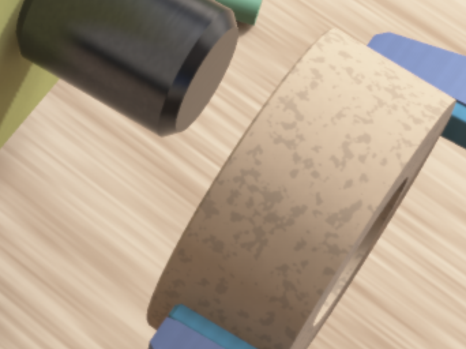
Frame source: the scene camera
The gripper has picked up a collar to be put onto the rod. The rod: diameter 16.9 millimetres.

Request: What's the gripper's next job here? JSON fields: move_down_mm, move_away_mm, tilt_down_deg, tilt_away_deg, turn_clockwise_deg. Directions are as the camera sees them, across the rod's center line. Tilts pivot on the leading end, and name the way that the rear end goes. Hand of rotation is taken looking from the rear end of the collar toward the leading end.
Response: {"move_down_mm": -7.4, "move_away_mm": 11.8, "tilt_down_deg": -3, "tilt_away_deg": -4, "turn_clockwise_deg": 0}
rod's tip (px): x=207, y=80
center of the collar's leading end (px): x=241, y=175
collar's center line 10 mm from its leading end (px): x=322, y=227
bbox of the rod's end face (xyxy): [176, 27, 238, 132]
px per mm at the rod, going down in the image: 8.7
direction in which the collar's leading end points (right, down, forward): [-0.79, -0.50, 0.35]
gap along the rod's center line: 0.0108 m
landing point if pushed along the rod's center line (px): x=155, y=125
